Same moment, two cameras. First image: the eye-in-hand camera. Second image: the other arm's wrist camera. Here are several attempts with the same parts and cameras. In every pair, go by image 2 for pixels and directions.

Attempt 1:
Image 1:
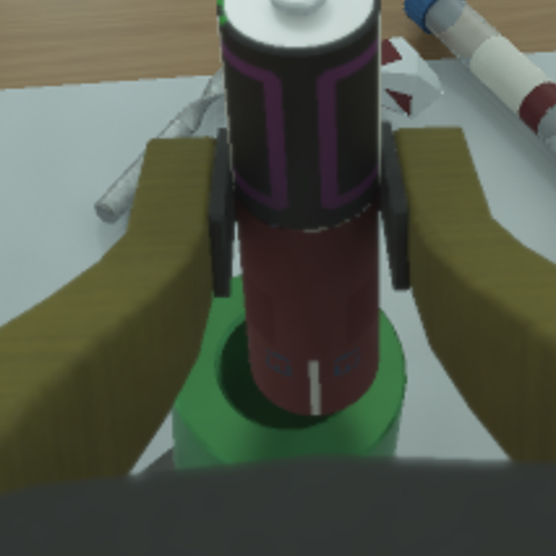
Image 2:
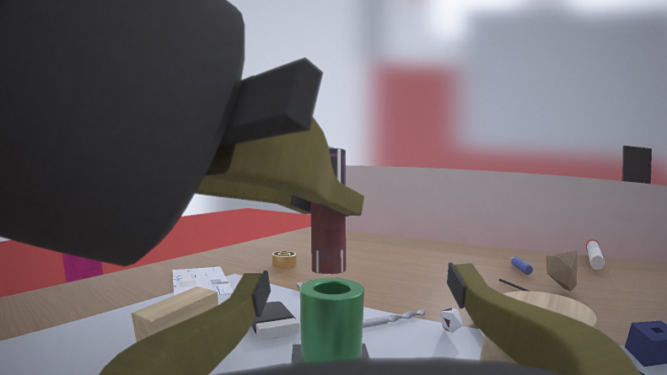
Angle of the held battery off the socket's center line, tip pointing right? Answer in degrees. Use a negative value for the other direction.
1.7
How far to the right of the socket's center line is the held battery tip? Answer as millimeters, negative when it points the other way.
-1.5
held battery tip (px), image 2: (328, 270)
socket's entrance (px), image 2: (332, 287)

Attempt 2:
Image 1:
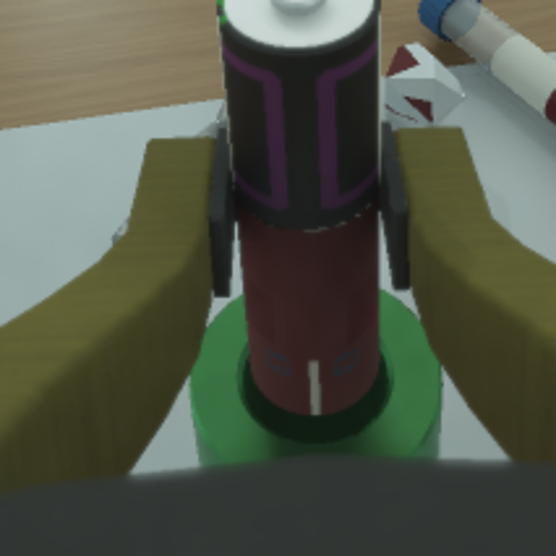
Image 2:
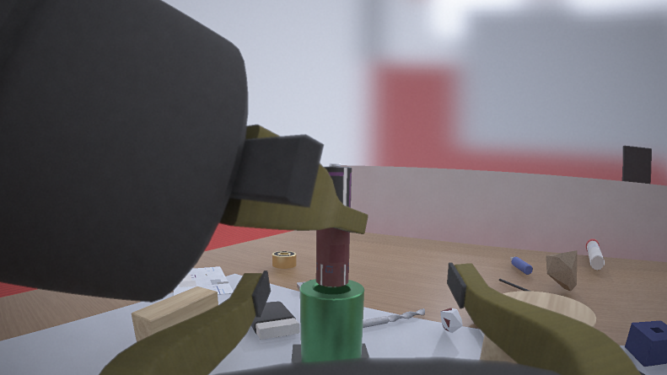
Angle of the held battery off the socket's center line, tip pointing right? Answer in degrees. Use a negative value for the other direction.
0.0
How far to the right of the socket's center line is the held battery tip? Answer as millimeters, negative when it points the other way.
0.0
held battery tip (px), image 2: (332, 282)
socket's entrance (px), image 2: (332, 287)

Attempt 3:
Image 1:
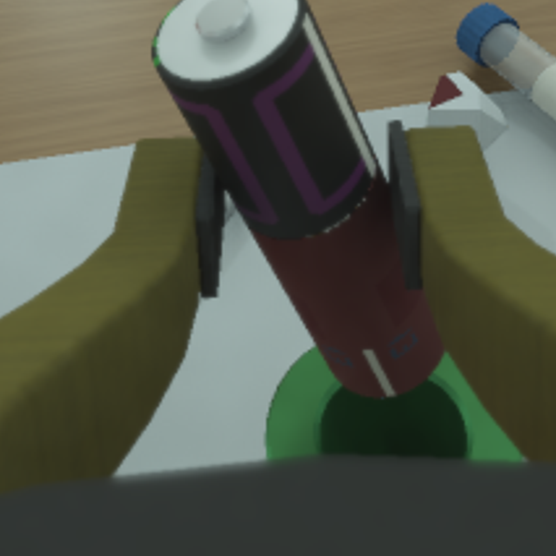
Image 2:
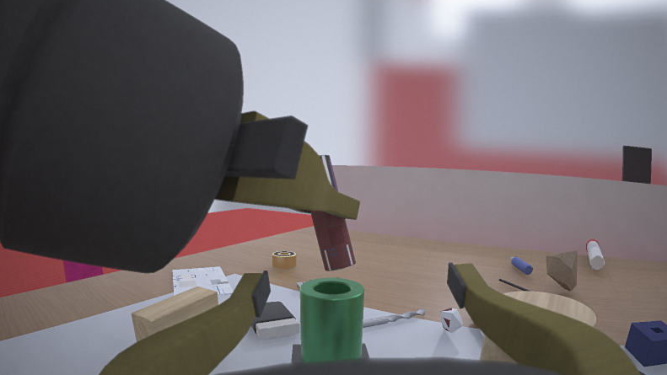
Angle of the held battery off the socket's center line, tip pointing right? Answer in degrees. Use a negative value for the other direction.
15.2
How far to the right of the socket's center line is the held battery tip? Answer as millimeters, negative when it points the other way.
3.6
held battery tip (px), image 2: (340, 267)
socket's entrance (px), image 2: (332, 287)
